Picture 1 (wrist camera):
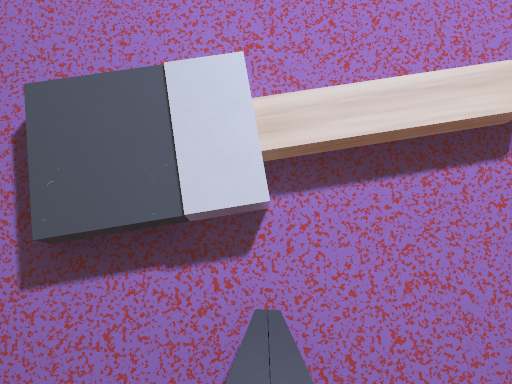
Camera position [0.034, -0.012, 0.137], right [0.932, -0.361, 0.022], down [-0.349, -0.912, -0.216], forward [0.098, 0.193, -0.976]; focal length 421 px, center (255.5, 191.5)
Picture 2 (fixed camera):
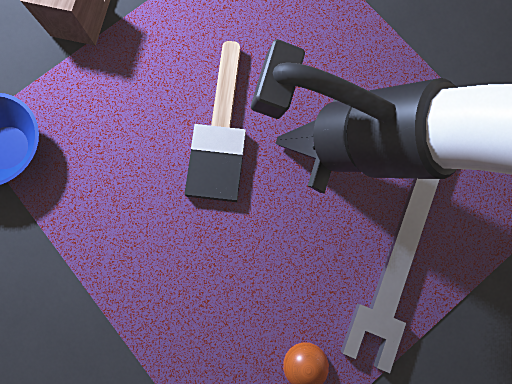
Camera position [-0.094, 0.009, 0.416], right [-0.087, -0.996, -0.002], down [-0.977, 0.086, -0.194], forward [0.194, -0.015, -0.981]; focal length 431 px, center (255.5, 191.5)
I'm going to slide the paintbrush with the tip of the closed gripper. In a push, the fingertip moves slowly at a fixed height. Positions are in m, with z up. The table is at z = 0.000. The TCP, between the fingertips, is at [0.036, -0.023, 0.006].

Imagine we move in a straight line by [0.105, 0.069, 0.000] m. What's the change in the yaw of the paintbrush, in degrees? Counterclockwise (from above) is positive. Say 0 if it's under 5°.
20

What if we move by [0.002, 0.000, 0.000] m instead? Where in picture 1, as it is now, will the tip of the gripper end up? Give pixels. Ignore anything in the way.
[273, 312]
